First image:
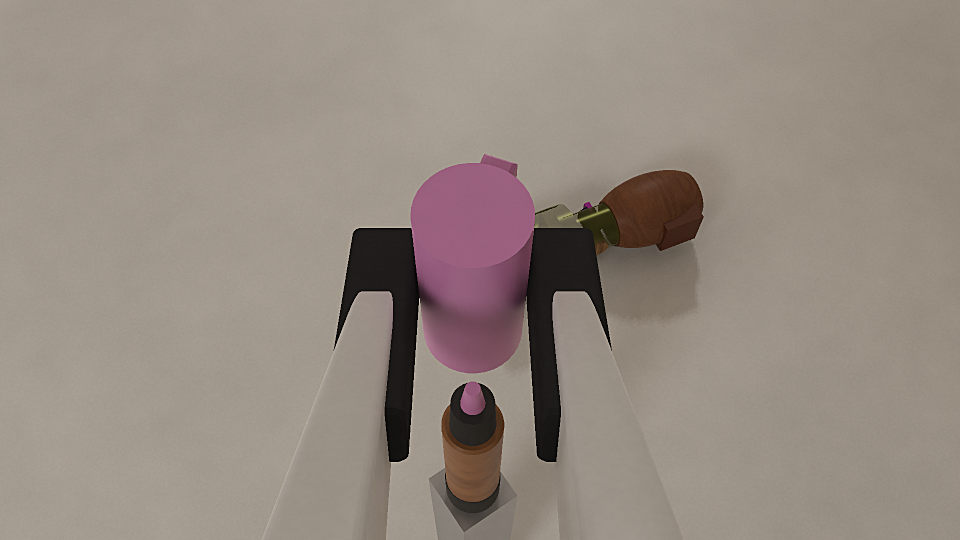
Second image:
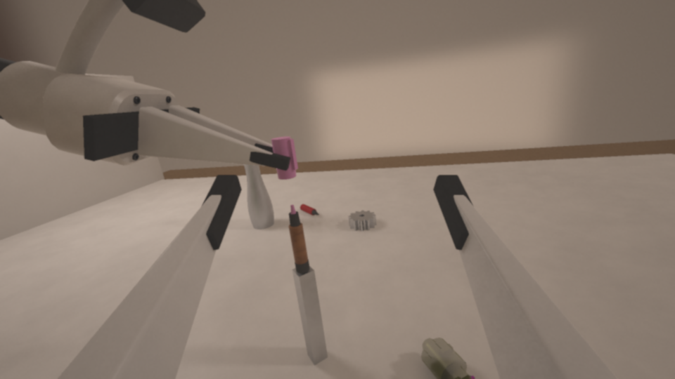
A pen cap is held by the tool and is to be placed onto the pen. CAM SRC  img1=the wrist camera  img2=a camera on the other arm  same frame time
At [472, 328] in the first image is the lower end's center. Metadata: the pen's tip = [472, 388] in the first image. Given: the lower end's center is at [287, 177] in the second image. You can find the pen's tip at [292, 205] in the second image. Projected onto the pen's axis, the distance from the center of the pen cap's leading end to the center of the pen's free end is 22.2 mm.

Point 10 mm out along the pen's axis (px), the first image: [472, 363]
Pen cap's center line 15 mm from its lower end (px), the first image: [472, 275]
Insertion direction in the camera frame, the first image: [0.00, 0.48, 0.88]
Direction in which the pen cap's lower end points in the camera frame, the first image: [0.00, 0.48, 0.88]
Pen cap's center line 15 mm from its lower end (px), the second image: [284, 157]
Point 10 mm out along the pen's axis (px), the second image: [290, 192]
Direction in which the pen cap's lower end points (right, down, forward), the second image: [0.11, 0.95, 0.31]
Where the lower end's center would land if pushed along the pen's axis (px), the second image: [292, 205]
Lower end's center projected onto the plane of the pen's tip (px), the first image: [472, 388]
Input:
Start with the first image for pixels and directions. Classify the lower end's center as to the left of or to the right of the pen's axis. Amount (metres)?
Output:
0.0000 m
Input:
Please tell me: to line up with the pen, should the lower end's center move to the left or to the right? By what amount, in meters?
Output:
0.0000 m
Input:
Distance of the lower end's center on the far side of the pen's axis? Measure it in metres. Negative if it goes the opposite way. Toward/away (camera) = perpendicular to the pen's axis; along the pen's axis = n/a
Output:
0.0000
